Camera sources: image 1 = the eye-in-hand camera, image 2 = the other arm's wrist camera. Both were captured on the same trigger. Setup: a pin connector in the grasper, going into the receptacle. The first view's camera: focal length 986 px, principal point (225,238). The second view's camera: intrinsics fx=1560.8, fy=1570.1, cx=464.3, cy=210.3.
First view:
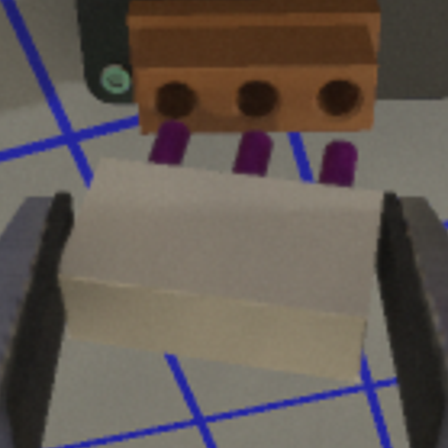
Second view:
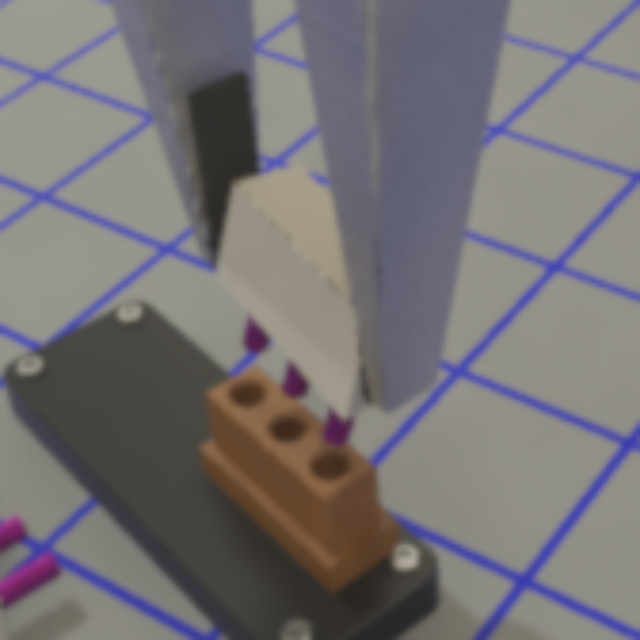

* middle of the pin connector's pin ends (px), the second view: (294,388)
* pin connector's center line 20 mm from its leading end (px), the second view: (316,303)
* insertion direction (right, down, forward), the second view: [0.03, 0.80, 0.60]
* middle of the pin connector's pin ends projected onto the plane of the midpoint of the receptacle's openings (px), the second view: (298,421)
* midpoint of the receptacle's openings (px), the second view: (288,427)
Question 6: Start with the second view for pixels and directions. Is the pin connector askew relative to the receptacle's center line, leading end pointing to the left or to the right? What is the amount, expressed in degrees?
left, 15.4°
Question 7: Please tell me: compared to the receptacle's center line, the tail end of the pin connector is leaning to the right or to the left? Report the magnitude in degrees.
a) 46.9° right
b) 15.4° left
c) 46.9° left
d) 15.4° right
d
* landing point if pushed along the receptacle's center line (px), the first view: (255,115)
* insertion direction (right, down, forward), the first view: [0.00, -0.60, 0.80]
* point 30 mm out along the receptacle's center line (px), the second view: (270,293)
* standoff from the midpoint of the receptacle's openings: 7.7 mm
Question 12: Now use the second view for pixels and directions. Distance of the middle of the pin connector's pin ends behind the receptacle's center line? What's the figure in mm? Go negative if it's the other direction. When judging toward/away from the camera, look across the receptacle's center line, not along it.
1.1
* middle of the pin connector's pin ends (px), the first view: (256,142)
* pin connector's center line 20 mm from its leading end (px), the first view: (230,246)
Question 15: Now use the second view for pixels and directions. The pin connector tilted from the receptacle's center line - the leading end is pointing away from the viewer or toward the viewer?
away
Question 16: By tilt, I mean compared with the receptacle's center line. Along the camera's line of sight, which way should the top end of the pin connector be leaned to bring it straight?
Away from the camera
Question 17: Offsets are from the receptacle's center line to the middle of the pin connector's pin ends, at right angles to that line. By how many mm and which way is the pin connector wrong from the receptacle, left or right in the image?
2.0 mm right
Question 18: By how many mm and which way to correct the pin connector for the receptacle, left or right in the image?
2.0 mm left
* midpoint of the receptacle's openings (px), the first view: (256,101)
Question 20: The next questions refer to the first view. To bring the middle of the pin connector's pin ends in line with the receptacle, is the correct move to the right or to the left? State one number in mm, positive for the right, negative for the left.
0.2
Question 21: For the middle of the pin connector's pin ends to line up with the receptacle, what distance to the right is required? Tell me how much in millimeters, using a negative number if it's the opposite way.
0.2
